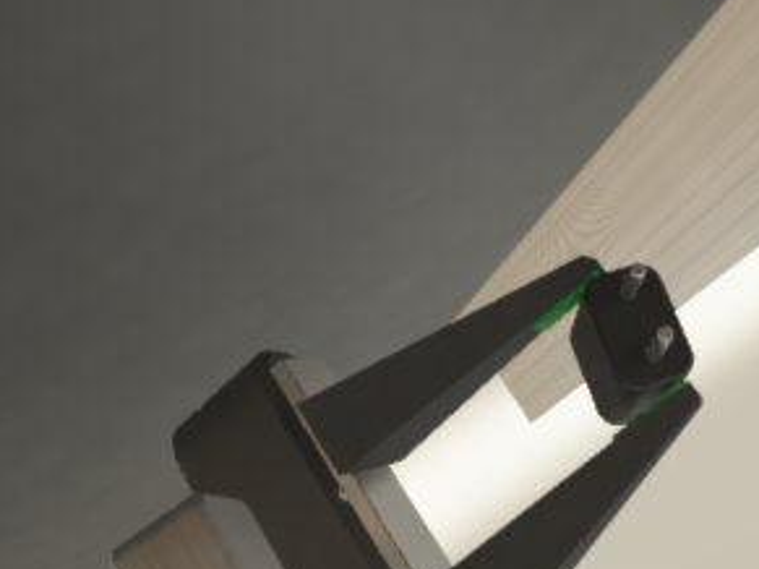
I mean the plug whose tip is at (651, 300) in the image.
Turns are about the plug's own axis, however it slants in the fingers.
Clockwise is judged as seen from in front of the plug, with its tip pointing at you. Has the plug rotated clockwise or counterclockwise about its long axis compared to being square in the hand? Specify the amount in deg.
clockwise, 15.0°
